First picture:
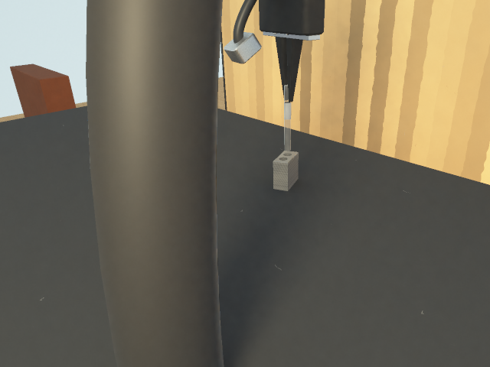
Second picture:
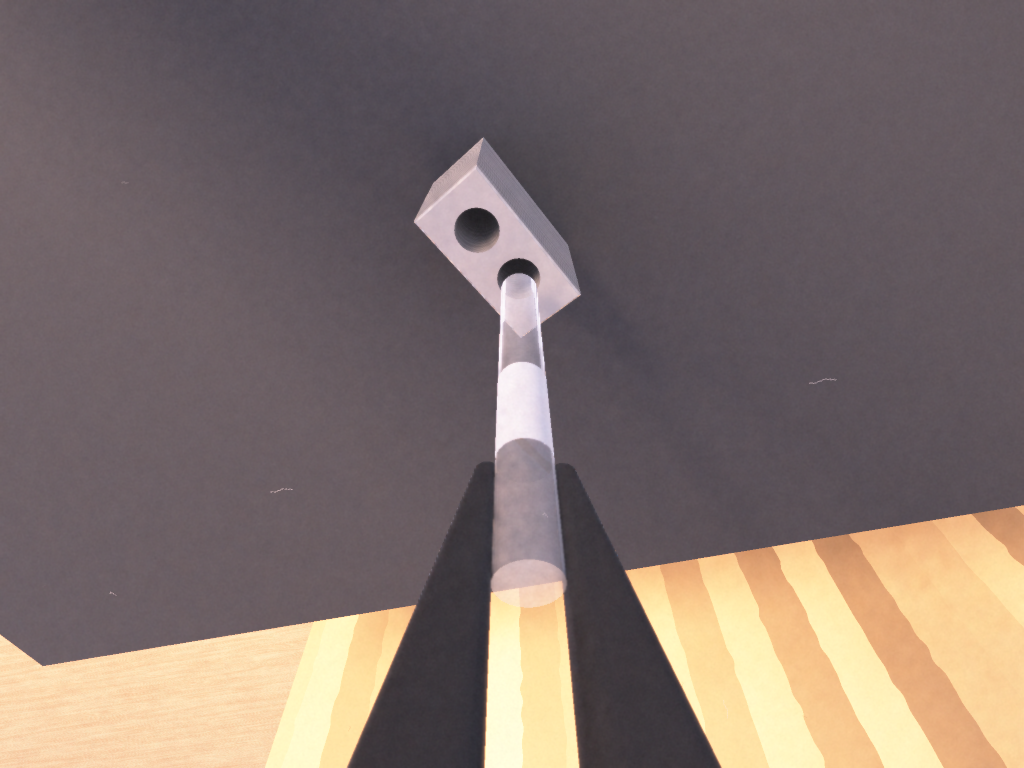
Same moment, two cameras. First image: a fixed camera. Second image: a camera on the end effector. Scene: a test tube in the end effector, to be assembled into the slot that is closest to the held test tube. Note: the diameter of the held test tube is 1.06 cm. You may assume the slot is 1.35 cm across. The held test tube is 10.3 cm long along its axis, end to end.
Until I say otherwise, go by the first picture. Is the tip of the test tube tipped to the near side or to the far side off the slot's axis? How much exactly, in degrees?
0.0°

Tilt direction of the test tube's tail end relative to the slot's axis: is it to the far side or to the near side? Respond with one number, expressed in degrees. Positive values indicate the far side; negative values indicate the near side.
0.0
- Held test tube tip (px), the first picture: (287, 150)
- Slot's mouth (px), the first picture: (287, 154)
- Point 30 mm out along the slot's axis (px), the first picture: (287, 136)
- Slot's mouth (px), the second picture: (518, 279)
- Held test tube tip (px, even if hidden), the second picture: (519, 288)
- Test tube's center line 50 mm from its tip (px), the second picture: (522, 379)
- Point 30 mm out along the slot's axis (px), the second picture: (520, 322)
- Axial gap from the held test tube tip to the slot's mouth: 7.9 mm
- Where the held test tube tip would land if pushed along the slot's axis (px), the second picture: (518, 278)
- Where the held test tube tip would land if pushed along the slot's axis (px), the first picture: (287, 154)
